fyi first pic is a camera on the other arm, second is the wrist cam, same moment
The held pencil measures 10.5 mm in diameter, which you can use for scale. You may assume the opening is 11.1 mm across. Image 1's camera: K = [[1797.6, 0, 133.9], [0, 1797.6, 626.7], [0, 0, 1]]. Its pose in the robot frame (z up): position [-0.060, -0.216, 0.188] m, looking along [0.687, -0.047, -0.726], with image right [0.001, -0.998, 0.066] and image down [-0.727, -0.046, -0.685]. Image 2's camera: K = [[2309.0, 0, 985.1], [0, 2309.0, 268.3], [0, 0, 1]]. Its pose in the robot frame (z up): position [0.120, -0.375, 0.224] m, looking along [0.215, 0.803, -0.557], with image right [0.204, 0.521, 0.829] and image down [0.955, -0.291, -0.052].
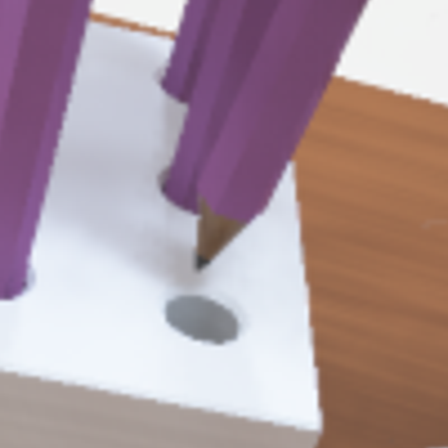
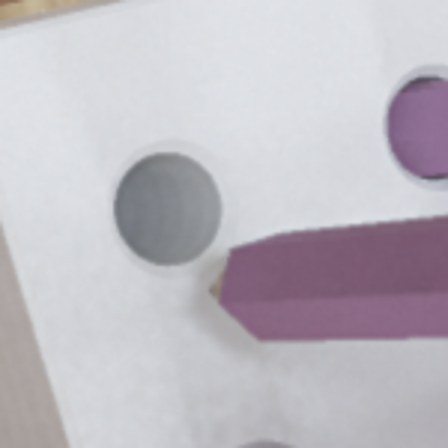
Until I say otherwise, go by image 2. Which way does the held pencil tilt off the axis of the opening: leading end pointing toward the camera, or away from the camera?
Away
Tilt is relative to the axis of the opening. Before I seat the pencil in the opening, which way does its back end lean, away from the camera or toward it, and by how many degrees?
Toward the camera, by 6.1 degrees.
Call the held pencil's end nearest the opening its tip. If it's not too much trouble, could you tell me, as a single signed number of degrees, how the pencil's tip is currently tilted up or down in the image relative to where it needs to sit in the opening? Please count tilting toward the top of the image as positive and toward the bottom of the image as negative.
-1.9°
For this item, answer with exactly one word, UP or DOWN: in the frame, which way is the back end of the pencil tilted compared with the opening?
UP
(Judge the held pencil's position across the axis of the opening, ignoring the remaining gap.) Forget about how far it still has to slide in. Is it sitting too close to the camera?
No
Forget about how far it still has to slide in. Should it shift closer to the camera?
Yes
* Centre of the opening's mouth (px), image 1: [204, 313]
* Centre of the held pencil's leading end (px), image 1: [197, 269]
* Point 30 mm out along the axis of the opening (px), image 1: [265, 130]
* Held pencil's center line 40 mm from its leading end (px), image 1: [308, 35]
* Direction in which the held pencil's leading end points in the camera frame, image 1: [-0.33, 0.60, 0.73]
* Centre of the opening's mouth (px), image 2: [174, 208]
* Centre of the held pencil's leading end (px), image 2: [214, 290]
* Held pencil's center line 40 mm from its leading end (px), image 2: [402, 278]
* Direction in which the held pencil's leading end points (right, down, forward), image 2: [-0.65, 0.03, 0.76]
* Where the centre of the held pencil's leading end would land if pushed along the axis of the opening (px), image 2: [208, 290]
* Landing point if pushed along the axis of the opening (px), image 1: [195, 275]
